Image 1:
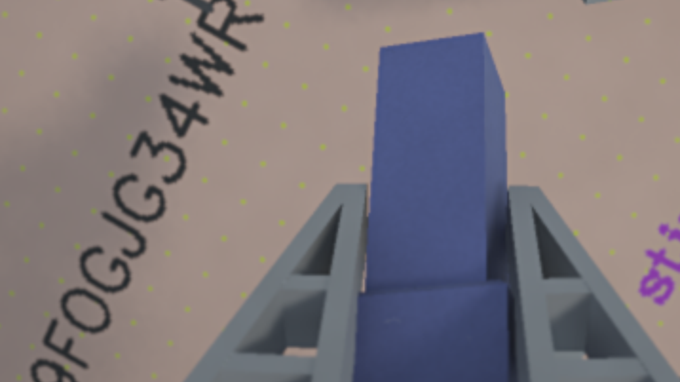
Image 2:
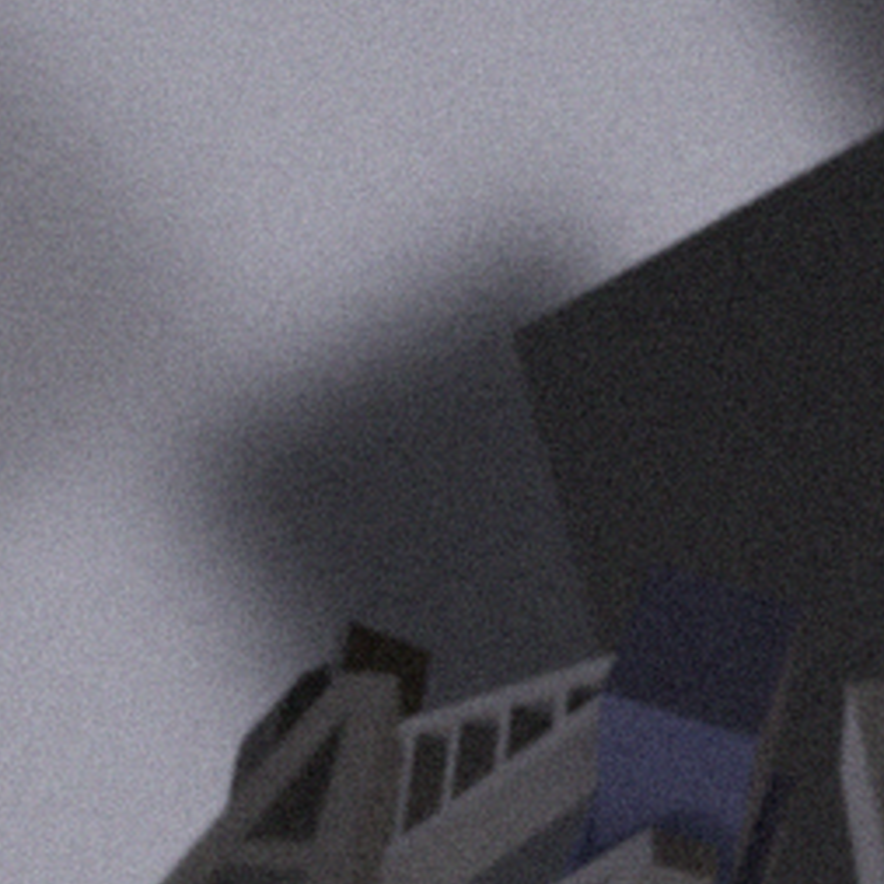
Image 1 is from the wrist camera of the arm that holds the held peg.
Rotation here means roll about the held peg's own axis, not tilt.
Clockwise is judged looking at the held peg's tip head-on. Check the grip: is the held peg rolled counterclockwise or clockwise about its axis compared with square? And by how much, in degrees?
clockwise, 15°

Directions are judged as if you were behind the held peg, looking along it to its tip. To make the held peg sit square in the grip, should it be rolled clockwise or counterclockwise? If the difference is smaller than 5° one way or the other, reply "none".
clockwise

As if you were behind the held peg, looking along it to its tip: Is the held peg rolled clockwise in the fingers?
no
